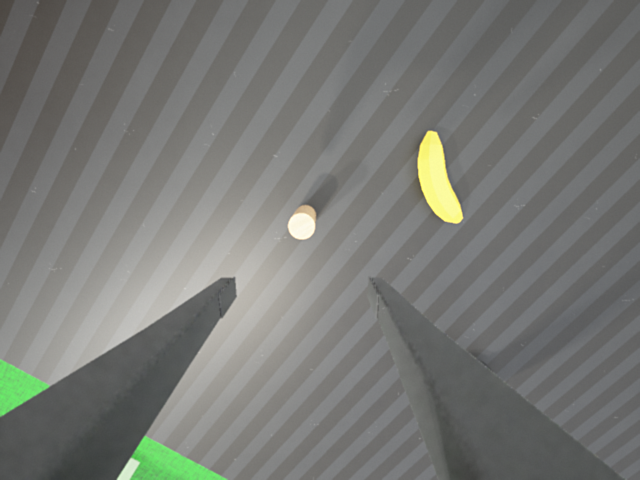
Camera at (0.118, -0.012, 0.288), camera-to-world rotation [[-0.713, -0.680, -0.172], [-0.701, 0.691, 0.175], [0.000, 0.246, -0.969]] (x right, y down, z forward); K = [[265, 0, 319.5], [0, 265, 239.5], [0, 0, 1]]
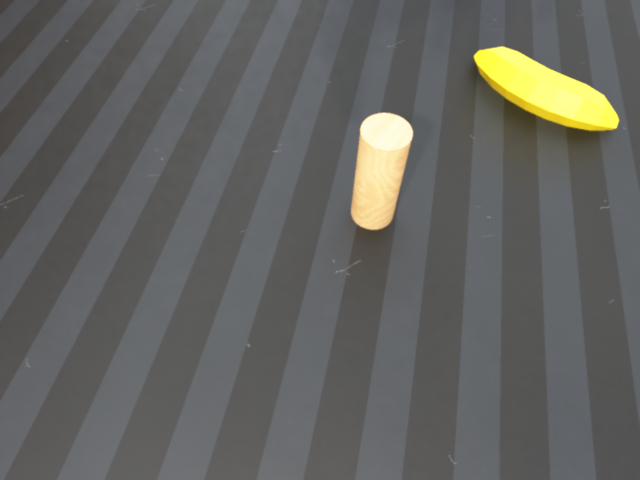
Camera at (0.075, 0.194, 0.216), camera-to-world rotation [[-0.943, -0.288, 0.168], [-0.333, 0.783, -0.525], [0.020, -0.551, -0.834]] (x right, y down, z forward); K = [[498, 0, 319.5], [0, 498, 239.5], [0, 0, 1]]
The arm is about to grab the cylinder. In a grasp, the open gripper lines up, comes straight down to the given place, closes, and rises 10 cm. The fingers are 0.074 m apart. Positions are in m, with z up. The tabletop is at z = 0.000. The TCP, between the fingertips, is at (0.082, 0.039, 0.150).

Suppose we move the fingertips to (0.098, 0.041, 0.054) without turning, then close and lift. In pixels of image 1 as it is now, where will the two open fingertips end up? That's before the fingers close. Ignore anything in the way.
(253, 232) and (335, 232)

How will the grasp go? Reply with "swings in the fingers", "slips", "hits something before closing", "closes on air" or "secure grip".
secure grip

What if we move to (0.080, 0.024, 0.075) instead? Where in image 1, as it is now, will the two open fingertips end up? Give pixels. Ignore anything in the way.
(278, 238) and (367, 238)

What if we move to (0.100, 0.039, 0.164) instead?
(200, 276) and (349, 276)
